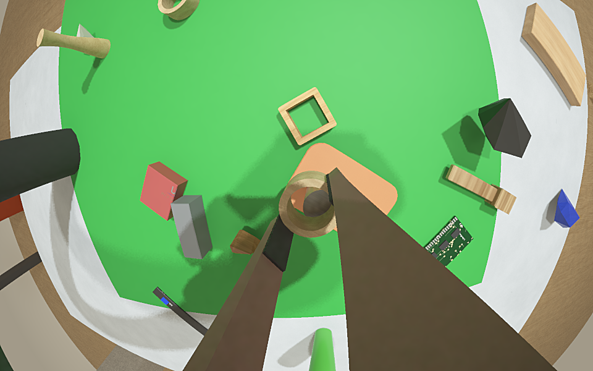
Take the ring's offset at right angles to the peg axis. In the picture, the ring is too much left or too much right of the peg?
Too much left

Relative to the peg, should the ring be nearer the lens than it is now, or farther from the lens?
Farther

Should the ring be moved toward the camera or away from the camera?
away from the camera

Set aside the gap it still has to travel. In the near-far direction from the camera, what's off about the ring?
It's too near the camera.
